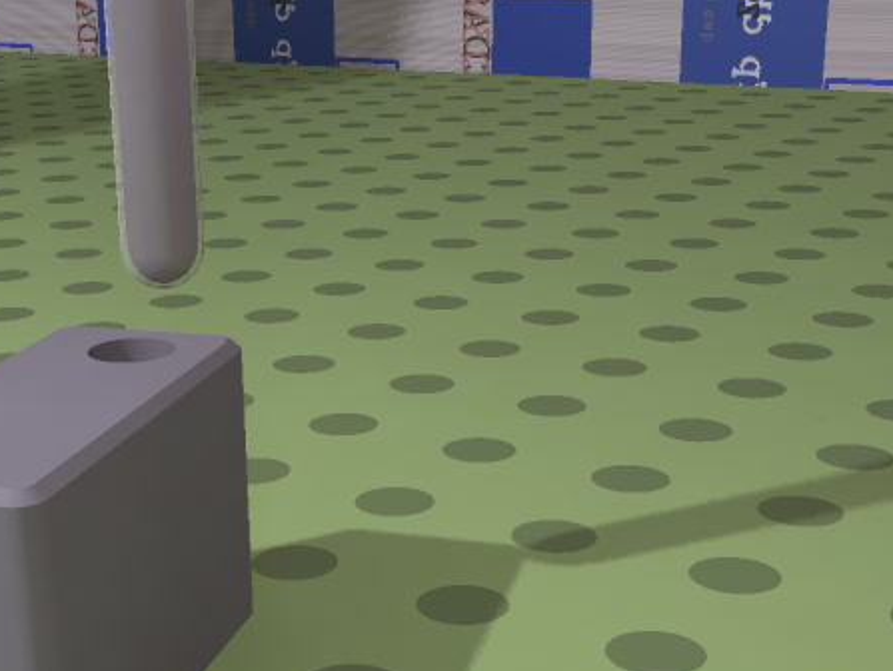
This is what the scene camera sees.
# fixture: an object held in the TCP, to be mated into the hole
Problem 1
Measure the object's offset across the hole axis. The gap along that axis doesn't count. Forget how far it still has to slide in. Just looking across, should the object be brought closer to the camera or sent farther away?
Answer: farther away
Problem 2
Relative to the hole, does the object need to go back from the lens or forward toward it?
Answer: Back from the lens, 2.6 mm.
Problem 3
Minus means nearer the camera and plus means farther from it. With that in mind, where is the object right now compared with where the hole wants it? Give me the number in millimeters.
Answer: -2.6 mm
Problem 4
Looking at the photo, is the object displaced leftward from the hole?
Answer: No
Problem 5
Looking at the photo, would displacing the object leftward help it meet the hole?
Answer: Yes
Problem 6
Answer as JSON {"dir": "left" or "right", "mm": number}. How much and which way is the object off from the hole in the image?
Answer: {"dir": "right", "mm": 5.5}
